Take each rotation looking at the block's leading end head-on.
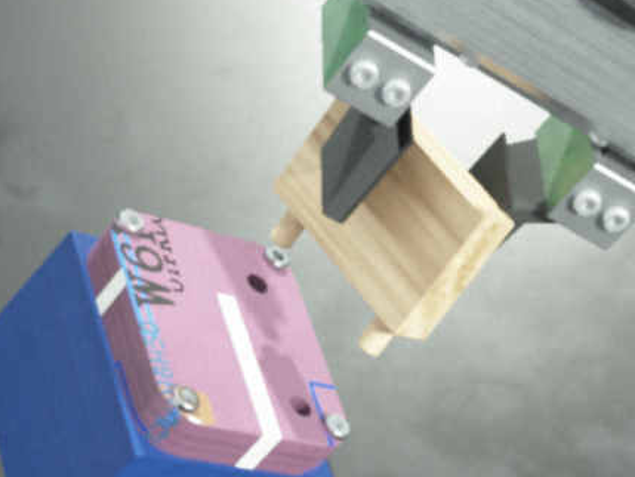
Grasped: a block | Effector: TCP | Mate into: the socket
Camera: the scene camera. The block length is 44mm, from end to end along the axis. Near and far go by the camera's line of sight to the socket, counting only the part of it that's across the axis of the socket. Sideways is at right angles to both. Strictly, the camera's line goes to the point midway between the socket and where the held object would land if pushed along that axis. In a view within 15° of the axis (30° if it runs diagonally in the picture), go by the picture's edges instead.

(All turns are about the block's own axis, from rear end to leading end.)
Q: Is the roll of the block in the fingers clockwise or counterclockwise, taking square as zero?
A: Clockwise
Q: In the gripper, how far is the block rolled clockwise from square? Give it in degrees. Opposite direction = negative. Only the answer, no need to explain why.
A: 30.9
